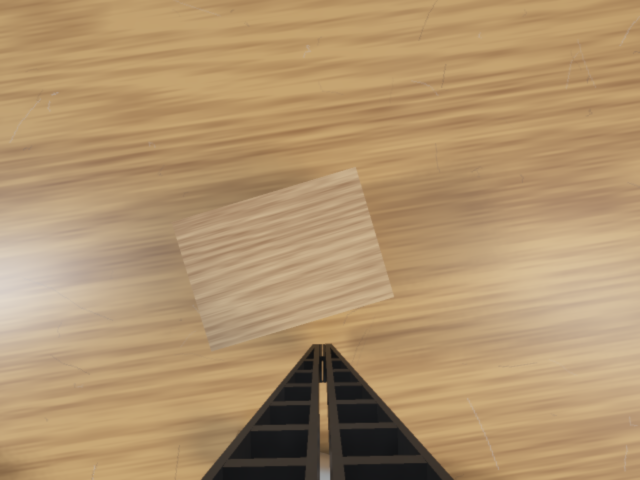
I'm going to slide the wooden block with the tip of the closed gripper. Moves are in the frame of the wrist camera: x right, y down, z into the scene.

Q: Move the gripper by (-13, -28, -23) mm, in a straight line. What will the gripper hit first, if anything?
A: The wooden block

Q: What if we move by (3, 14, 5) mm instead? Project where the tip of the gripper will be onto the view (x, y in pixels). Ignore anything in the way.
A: (328, 378)

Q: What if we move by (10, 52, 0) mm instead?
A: (342, 453)

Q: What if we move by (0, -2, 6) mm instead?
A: (322, 347)
